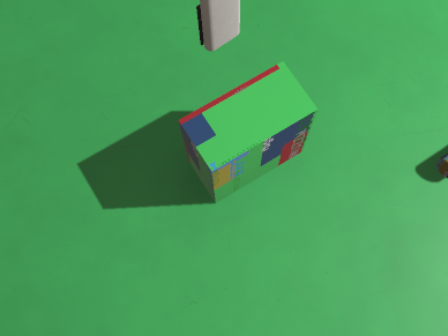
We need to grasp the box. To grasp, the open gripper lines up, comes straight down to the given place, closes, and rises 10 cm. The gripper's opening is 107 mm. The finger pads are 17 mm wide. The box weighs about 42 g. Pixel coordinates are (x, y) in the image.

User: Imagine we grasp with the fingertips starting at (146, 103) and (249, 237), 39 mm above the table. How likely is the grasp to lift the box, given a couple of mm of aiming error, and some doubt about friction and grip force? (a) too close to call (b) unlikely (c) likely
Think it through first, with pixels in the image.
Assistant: Way in: clear.
The fingers overlap it by 25 mm from their tips.
Width at the pads: 36 mm
Once gripped, the pads press on it head-on.
Weight: about 42 g
Center of mass: (246, 137), 35 mm horizontally from the middle of where it's gripped
The pads can hold that.
Answer: c
